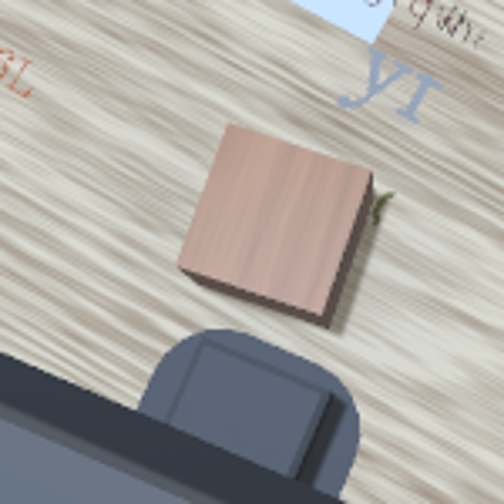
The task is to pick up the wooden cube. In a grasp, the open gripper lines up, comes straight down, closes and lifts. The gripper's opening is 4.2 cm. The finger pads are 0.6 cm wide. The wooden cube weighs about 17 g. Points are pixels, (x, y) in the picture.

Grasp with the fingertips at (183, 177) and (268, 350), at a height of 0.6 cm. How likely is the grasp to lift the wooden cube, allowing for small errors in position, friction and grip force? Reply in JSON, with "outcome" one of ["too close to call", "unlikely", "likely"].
{"outcome": "unlikely"}
